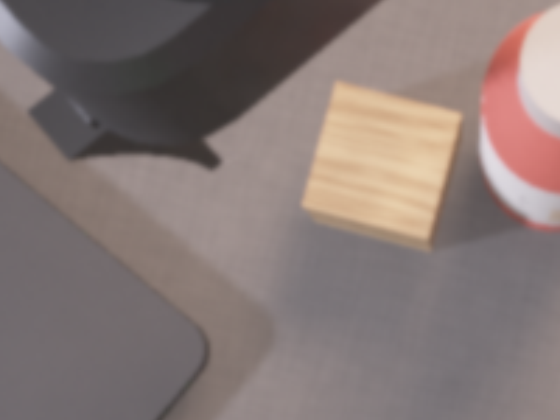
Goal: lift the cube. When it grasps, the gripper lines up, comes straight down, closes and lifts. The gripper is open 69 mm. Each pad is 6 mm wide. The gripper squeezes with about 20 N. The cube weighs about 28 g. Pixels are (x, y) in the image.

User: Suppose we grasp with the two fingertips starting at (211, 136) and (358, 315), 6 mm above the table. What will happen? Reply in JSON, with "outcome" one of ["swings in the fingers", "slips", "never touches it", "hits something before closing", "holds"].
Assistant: {"outcome": "never touches it"}
